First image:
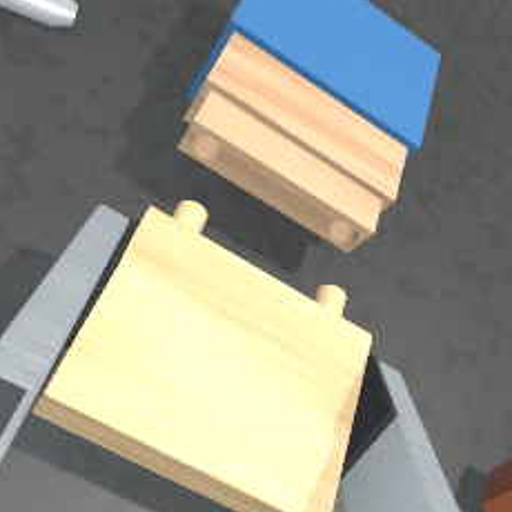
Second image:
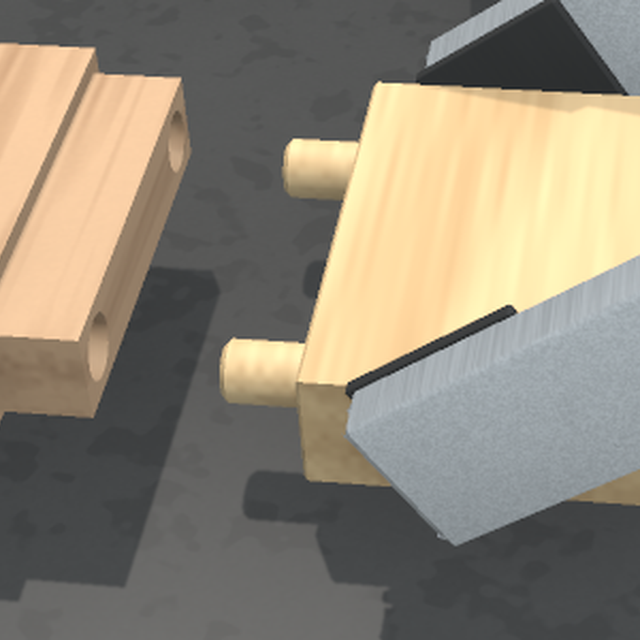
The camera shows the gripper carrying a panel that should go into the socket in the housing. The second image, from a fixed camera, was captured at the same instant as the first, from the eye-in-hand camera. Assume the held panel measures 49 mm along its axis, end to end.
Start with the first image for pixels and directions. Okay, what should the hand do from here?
Shift the panel 2.6 mm left and 6.7 mm toward the camera. Then slide it straight in.
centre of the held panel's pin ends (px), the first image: [264, 252]
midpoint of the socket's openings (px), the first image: [276, 190]
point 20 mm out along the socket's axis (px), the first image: [247, 261]
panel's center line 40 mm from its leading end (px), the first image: [198, 422]
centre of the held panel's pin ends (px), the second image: [258, 263]
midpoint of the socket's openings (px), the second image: [139, 237]
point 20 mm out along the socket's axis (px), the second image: [327, 249]
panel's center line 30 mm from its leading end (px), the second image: [534, 280]
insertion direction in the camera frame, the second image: [-0.99, -0.08, 0.10]
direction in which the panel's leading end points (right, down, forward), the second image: [-0.99, -0.08, 0.10]
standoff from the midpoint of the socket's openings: 11.4 mm
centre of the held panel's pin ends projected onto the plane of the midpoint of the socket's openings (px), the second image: [155, 256]
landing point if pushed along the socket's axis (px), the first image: [279, 214]
